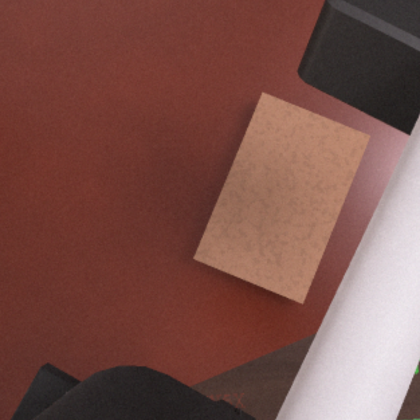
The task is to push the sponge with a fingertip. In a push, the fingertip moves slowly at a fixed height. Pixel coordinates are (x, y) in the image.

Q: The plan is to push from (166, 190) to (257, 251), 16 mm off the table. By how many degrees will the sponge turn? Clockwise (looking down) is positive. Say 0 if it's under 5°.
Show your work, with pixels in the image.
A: In the image, it goes mostly right.
The center of mass is at (282, 197).
The push's line passes below the center of mass.
Pushing right, below the center of mass, turns it counterclockwise.
Answer: -34
